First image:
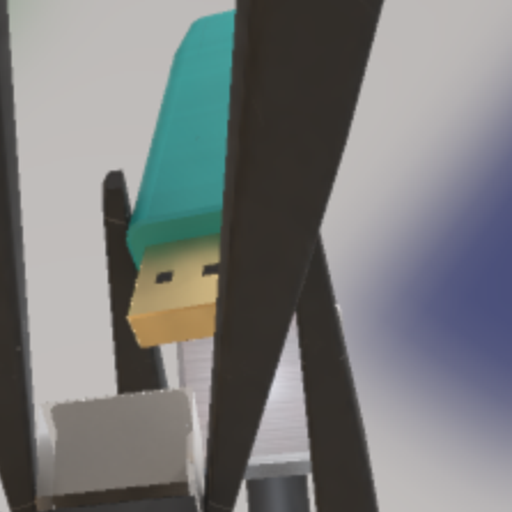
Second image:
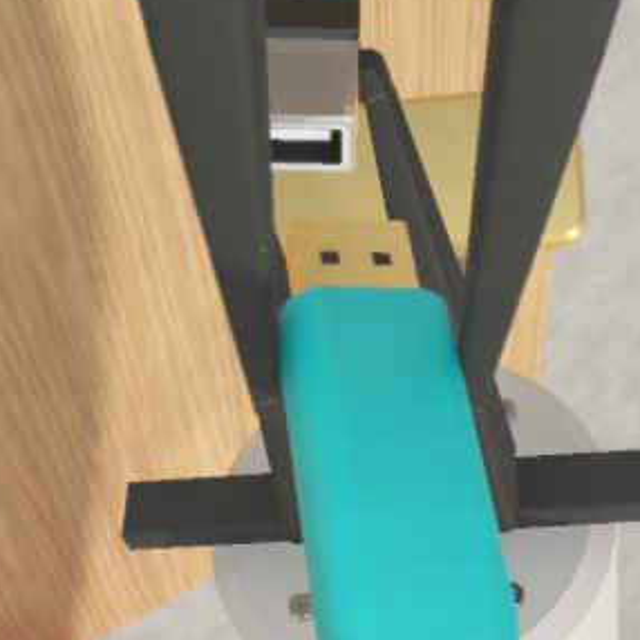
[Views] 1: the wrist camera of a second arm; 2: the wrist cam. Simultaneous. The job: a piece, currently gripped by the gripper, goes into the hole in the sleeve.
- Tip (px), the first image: (186, 325)
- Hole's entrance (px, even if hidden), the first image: (122, 420)
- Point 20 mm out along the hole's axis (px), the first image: (124, 291)
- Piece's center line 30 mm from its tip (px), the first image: (222, 153)
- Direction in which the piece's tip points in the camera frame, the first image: [-0.17, 0.78, -0.61]
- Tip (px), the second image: (344, 233)
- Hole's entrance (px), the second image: (284, 145)
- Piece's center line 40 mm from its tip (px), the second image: (404, 562)
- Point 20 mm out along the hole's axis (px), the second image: (273, 282)
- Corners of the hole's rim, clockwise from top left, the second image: (224, 126), (342, 128), (342, 164), (227, 161)
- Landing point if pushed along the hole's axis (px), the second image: (347, 152)
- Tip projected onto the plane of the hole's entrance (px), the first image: (188, 407)
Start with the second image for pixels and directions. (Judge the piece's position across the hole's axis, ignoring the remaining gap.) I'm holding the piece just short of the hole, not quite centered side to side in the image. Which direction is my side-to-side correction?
Leftward.
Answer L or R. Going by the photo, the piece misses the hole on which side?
R
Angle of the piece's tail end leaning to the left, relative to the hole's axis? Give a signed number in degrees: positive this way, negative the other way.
-9
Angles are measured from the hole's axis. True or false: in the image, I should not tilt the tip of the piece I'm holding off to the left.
True
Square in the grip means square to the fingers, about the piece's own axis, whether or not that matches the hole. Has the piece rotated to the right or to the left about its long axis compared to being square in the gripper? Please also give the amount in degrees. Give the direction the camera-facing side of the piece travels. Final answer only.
Right, 10°
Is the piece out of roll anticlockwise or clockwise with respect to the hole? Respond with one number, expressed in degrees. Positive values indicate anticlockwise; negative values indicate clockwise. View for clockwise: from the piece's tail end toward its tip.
-10
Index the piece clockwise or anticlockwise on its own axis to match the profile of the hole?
Anticlockwise
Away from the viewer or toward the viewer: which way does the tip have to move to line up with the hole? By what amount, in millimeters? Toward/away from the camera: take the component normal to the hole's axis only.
Toward, 0.3 mm
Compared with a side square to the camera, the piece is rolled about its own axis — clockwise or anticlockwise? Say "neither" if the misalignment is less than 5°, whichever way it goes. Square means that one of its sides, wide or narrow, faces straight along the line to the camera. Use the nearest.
Clockwise
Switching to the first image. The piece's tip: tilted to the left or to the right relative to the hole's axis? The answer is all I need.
Left
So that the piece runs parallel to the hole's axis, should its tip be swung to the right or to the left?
Right
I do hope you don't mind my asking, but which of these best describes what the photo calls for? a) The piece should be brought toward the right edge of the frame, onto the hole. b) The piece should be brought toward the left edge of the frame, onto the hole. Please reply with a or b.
b
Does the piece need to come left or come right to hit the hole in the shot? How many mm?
Left, 6.6 mm
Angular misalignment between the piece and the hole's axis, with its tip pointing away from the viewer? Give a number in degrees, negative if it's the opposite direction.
2
